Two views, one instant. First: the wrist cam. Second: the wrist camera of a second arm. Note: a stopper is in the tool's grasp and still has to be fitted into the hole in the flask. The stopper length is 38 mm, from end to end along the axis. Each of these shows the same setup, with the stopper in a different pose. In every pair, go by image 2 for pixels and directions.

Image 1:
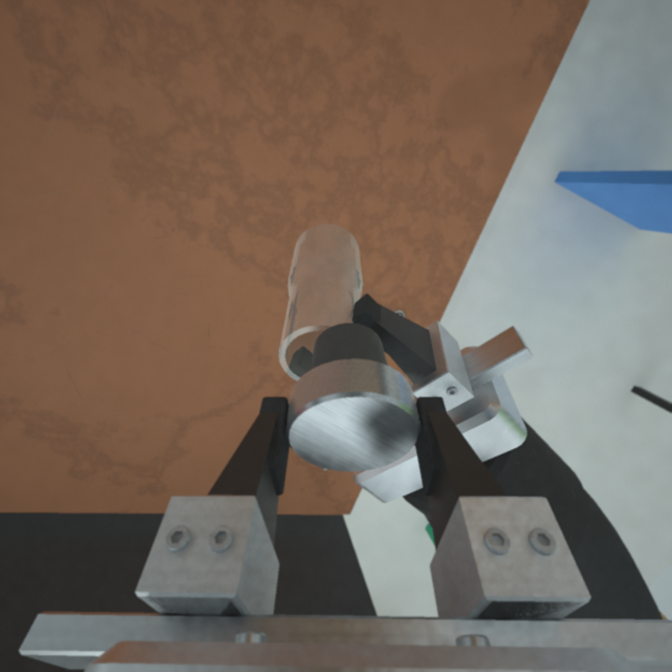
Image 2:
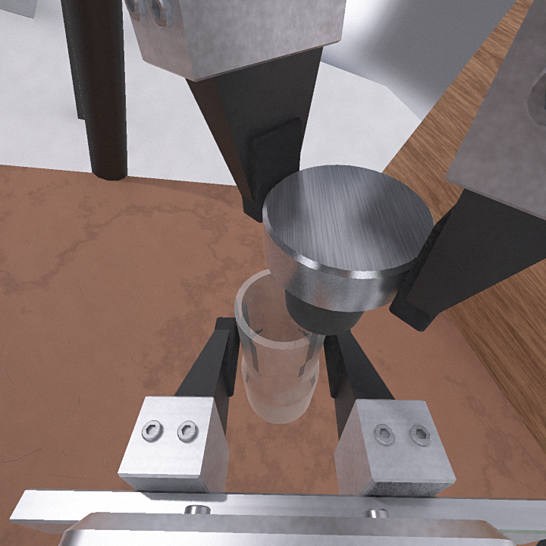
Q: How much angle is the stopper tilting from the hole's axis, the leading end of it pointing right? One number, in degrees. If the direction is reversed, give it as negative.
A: -0.7

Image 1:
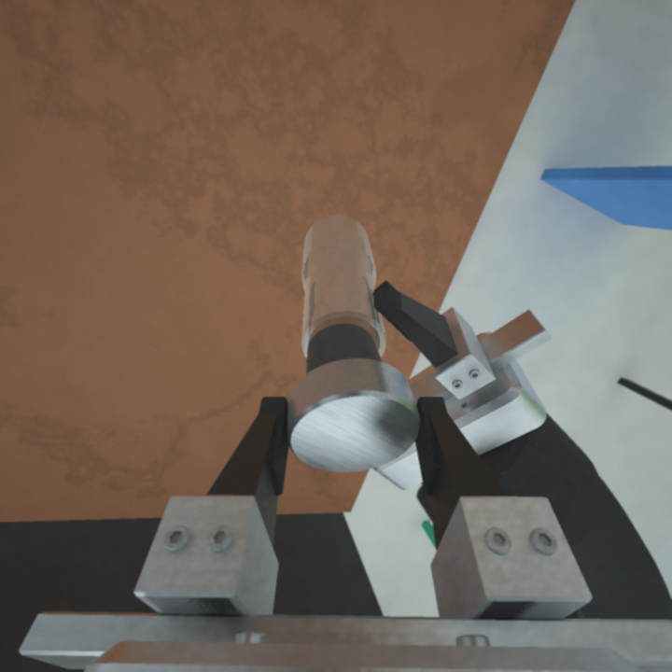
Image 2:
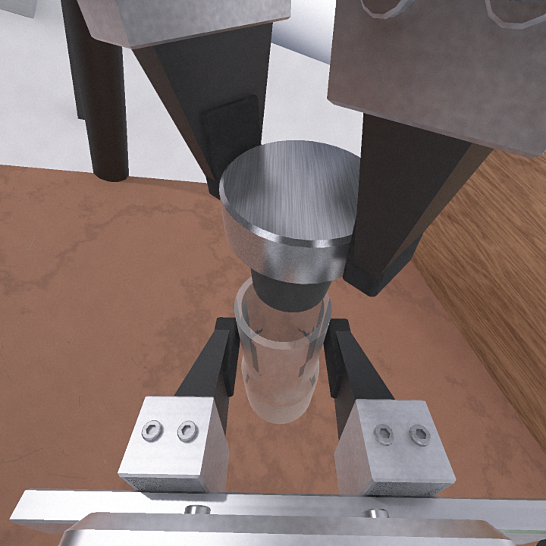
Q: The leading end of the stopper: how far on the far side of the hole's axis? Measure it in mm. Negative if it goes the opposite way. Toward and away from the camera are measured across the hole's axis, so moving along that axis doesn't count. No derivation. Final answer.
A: 4.5
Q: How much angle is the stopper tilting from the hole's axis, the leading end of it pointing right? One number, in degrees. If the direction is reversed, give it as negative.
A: -2.6
